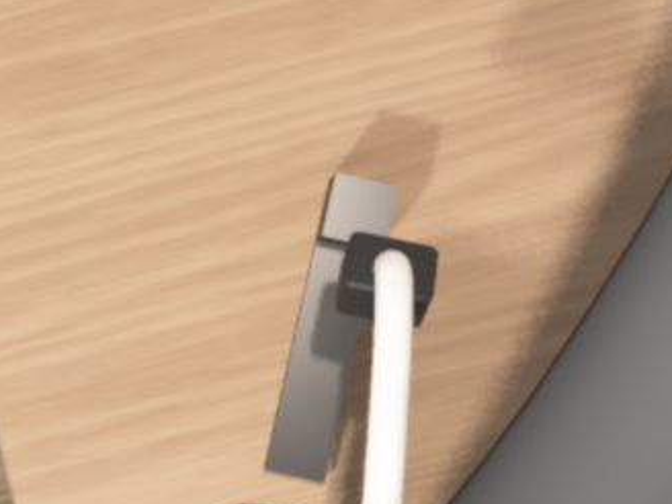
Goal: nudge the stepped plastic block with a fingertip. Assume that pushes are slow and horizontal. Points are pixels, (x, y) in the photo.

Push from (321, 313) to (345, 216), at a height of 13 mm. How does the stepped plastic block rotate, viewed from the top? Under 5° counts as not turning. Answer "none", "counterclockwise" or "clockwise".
none
